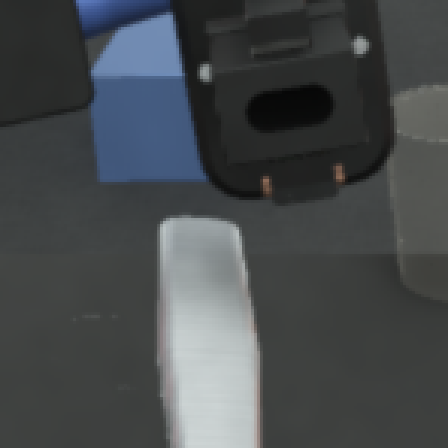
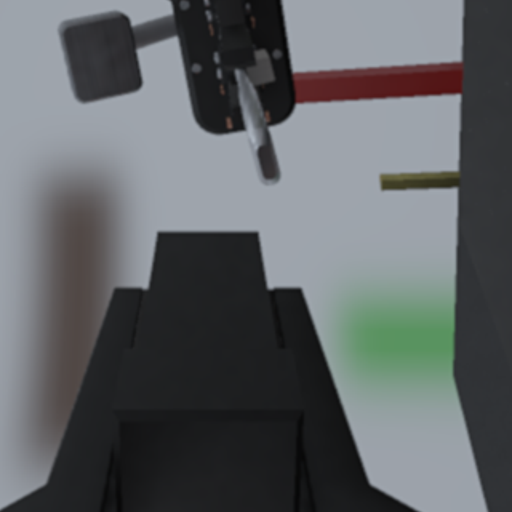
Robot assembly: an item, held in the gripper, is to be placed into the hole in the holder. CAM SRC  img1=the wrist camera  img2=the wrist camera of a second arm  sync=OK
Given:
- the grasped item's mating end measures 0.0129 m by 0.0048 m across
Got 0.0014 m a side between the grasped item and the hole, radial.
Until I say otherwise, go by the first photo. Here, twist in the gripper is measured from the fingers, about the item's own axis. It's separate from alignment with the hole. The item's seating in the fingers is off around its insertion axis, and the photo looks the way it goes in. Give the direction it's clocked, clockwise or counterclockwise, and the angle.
clockwise, 5°
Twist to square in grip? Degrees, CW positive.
-5°
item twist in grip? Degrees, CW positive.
+5°
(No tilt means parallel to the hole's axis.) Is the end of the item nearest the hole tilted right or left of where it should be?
left
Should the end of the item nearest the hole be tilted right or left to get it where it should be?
right
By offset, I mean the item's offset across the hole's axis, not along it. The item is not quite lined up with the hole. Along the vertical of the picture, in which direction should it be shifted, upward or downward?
Upward
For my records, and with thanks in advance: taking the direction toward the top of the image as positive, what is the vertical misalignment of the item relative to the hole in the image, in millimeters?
-14.8 mm
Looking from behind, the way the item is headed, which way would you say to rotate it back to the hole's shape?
Counterclockwise.
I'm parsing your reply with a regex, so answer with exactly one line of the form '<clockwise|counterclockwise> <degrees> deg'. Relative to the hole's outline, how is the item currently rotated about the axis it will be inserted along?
clockwise 15 deg
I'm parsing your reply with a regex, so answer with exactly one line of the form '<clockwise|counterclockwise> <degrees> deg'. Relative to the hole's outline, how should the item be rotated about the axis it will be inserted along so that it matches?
counterclockwise 15 deg
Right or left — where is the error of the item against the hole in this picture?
Left
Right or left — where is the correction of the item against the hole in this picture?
Right
